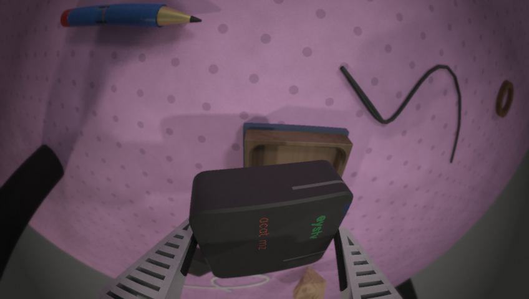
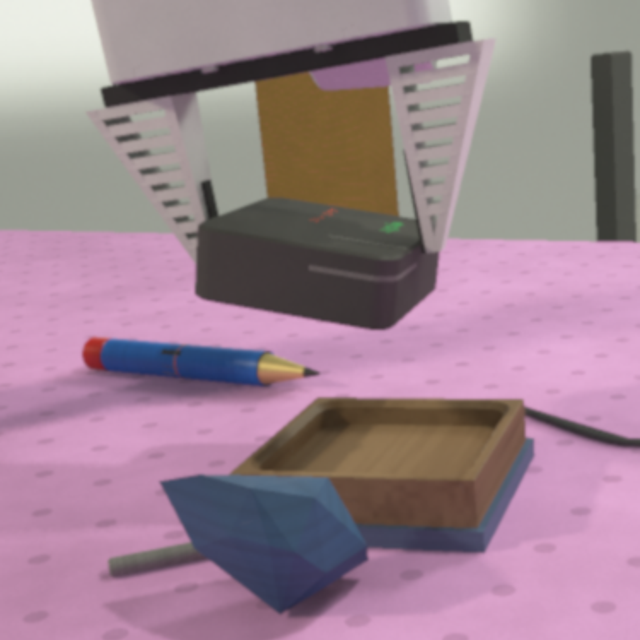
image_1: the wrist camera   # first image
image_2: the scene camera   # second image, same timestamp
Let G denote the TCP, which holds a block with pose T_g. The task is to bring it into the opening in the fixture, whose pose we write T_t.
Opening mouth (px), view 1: (294, 184)
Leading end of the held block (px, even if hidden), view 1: (264, 212)
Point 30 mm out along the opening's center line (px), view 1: (300, 218)
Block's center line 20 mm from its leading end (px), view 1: (273, 247)
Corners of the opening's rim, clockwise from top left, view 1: (251, 146), (345, 150), (324, 210), (251, 210)
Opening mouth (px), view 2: (386, 433)
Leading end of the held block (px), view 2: (321, 292)
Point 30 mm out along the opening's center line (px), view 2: (377, 334)
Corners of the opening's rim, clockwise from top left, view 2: (249, 467), (324, 400), (507, 402), (461, 473)
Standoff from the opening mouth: 38.6 mm
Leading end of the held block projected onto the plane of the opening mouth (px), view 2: (333, 414)
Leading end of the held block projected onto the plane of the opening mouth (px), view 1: (263, 164)
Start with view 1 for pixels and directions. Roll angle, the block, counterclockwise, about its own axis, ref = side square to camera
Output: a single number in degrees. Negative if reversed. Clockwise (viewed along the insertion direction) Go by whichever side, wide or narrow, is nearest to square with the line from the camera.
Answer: -11
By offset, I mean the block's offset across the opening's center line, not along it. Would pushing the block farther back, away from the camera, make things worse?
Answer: No
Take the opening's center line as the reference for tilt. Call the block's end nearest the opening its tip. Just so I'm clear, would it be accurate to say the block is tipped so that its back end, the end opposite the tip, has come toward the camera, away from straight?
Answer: No
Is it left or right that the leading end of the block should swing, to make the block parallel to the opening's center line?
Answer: Right
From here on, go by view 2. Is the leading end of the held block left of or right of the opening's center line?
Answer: Left
